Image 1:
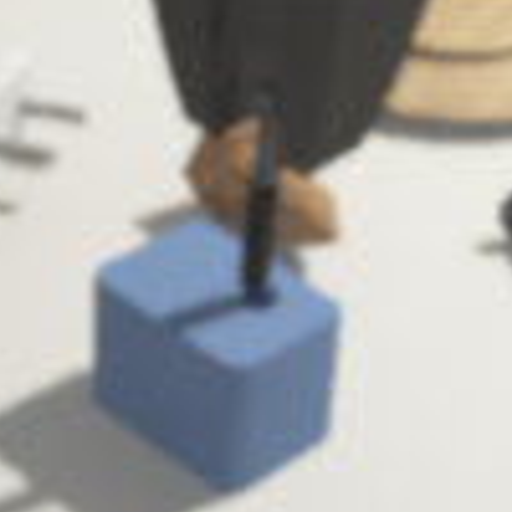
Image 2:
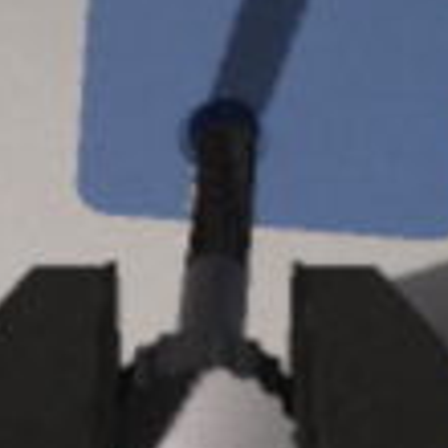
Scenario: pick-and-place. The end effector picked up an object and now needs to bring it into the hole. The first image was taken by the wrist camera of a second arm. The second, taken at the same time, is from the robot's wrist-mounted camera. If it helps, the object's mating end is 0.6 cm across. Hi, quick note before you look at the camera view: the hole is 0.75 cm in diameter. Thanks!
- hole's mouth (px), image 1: (255, 296)
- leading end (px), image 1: (253, 282)
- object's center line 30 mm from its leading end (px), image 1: (270, 143)
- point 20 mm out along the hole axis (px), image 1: (262, 203)
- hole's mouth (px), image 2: (224, 135)
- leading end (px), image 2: (227, 146)
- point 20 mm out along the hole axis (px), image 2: (226, 248)
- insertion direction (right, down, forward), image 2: [0.00, -0.56, 0.83]
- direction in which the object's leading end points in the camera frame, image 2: [0.06, -0.56, 0.83]
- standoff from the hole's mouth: 3.1 mm
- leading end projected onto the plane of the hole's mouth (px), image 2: (227, 130)
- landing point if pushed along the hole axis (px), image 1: (252, 296)
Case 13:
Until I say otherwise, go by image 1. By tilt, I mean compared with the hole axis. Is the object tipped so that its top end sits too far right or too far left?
right
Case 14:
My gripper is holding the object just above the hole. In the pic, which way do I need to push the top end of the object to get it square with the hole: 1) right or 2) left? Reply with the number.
2
